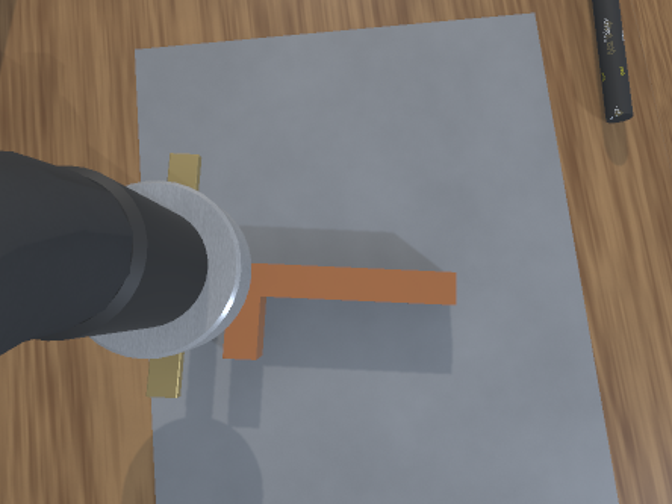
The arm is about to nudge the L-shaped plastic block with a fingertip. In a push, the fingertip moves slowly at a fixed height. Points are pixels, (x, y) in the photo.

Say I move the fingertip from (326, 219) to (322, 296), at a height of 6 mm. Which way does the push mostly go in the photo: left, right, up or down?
down

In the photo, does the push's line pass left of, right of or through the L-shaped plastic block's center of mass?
Through it

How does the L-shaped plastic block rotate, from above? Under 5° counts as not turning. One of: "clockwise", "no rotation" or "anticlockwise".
no rotation
